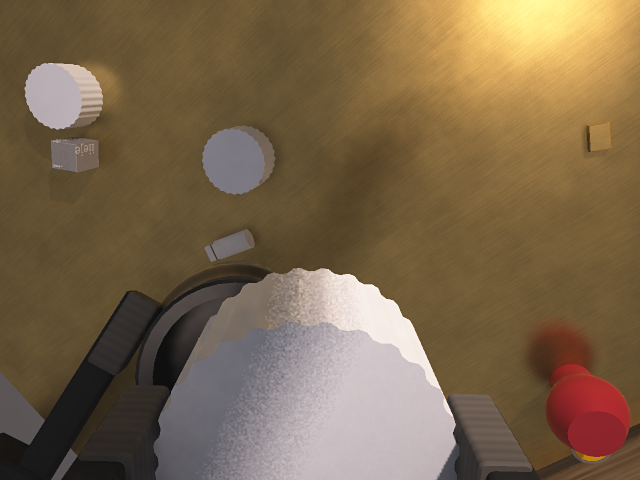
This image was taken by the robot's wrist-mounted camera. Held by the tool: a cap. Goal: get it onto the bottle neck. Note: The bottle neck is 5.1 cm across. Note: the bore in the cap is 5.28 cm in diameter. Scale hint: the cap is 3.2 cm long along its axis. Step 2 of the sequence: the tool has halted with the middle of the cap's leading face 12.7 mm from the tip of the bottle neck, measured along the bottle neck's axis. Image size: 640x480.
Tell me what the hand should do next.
Tilt the cap's rear end 8 degrees to the right and 15 degrees toward the top of the picture, pivoting on its leading end. Move the cap 18.6 mm to the left and 1.3 mm toward the bottom of the picture. Then push it straight on.
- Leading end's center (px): (309, 378)
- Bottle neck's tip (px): (234, 374)
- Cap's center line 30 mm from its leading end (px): (306, 457)
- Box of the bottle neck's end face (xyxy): [139, 283, 323, 467]
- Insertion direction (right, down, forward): [-0.15, 0.02, 0.99]
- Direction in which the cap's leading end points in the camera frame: [0.00, -0.24, 0.97]
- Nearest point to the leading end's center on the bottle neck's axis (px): (233, 386)
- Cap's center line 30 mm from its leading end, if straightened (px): (330, 416)
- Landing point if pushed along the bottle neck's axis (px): (303, 367)
